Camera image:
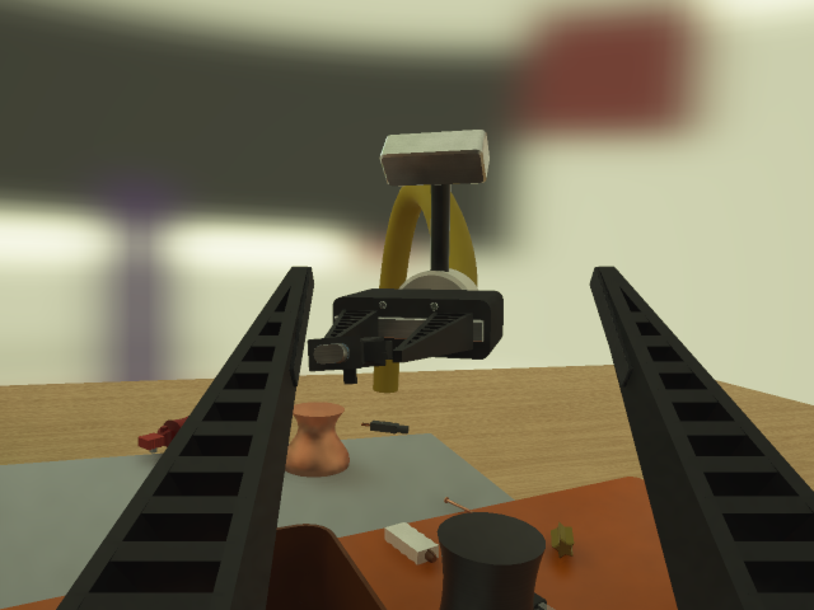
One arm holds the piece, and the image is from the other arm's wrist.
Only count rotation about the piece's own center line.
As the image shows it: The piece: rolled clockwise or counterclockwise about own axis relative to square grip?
counterclockwise

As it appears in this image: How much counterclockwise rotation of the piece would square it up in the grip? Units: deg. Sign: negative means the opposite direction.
-7
